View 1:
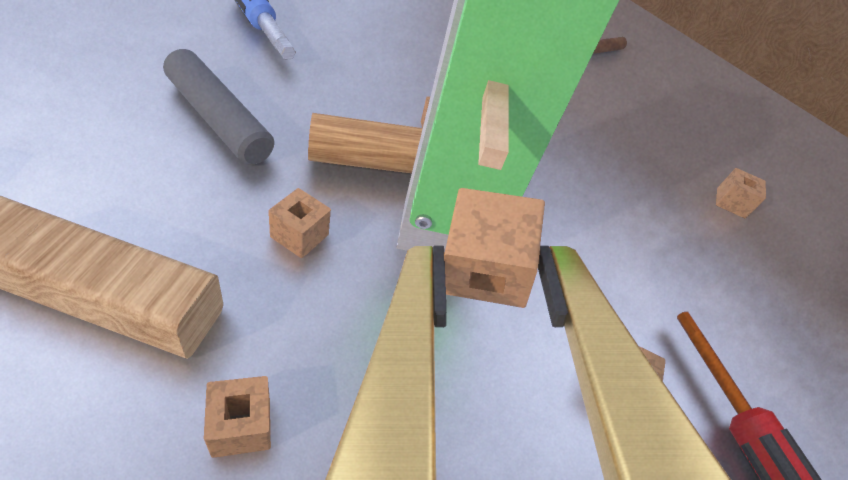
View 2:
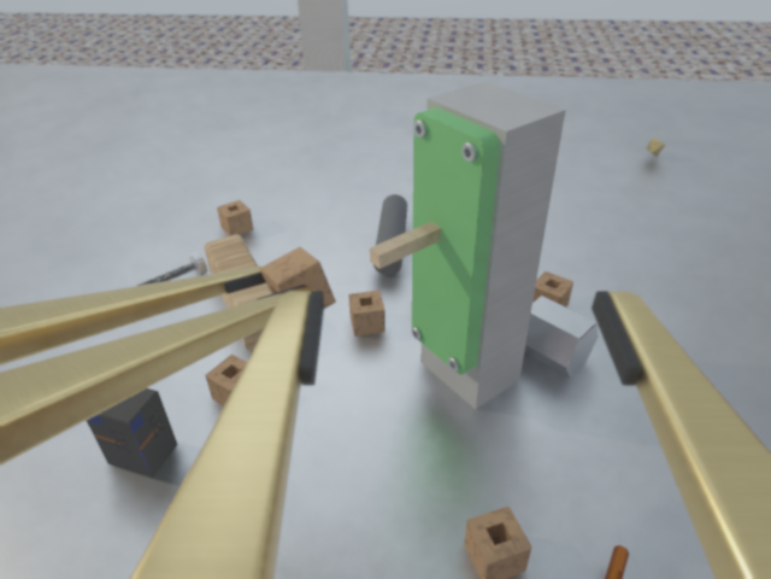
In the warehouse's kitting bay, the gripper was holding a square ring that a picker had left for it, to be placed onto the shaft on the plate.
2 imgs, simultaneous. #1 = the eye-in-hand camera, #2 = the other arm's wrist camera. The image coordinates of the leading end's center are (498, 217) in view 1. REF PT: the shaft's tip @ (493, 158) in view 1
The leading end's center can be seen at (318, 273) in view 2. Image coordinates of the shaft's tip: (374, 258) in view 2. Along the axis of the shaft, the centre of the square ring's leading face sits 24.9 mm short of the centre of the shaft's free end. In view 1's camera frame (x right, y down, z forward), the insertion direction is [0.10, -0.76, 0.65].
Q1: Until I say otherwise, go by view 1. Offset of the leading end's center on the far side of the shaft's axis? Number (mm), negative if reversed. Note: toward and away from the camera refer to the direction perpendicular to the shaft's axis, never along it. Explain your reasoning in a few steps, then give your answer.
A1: View 1: leading end at (498, 217), shaft at (493, 158)
View 2: leading end at (318, 273), shaft at (374, 258)
Let g be the gap along the axis, d the offset away from view 1's camera, and s the offset to the right in view 1
s ≈ 1.5 mm
In view 1 it looks 12.7 mm out along the axis: 0.64 g + 0.77 d - 0.01 s = 12.7
In view 2 it looks -3.1 mm across the axis (down is positive): 0.91 d + 0.4 s = -3.1
Solving: g = 24.8 mm, d = -4.1 mm
Answer: -4.1
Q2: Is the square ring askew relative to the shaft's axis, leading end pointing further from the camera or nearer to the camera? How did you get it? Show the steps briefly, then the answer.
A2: If it were straight, the square ring would be seen about 46° from end-on
It's seen about 56° from end-on
Its rear end leans 56 - 46 = 10° further from the camera, so its leading end points nearer to the camera
Answer: Nearer
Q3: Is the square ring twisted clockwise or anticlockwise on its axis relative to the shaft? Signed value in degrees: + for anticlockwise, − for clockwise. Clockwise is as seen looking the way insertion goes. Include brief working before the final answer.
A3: Across its leading end, its midline runs from (458, 211) to (539, 223)
Matched to the shaft, that would run from (459, 206) to (536, 228)
So it's rolled about 12° anticlockwise
Answer: 12
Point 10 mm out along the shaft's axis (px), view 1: (492, 184)
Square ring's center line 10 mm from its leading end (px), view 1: (491, 255)
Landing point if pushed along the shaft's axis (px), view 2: (374, 249)
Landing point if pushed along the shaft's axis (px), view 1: (499, 146)
